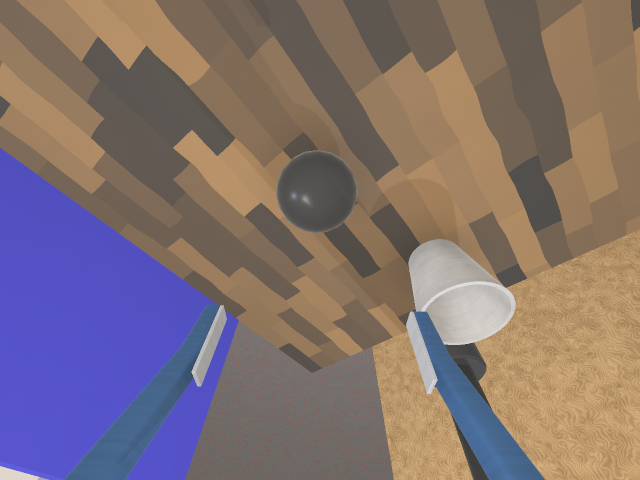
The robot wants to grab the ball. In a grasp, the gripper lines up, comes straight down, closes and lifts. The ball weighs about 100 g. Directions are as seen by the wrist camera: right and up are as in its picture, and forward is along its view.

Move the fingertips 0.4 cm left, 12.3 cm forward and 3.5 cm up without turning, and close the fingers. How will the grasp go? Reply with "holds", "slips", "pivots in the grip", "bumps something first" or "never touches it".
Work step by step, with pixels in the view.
Open fingertips: (268, 237) and (359, 240)
Their height above the table: 4.6 cm
Way in: clear.
Between the pads: nothing. They close 0.3 cm to the side of it.
Answer: never touches it

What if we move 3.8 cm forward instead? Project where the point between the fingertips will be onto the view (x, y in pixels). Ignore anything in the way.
(317, 297)

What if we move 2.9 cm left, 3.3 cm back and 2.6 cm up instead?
(230, 263)

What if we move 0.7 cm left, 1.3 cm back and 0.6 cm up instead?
(298, 309)

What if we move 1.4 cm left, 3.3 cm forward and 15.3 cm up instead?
(292, 34)
